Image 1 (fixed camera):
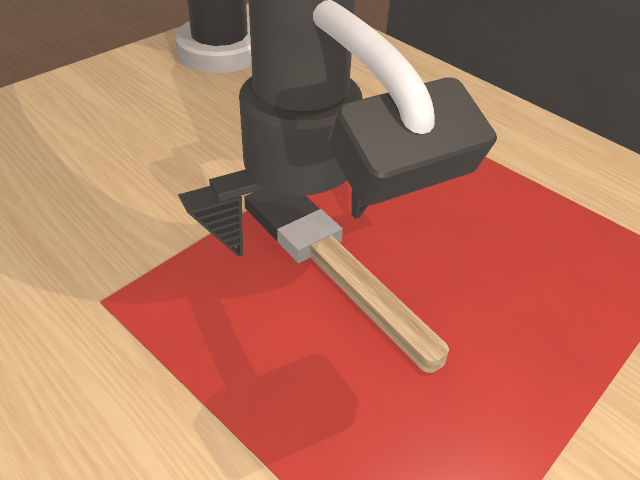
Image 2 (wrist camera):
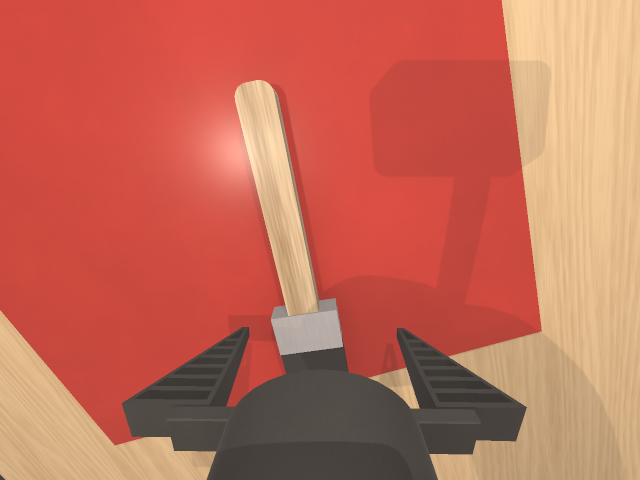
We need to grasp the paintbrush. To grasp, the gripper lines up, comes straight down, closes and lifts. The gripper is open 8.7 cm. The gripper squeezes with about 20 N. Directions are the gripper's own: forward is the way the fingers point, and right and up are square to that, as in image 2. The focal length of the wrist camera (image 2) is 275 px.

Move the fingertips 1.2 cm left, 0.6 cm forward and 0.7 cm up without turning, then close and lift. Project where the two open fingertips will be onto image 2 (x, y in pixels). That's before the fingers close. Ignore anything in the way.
(230, 315) and (374, 316)

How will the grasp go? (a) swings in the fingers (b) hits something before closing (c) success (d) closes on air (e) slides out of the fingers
c

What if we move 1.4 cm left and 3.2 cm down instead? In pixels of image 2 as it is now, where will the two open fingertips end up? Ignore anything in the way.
(231, 373) and (369, 374)

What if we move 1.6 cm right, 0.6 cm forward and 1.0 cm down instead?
(279, 338) and (419, 339)
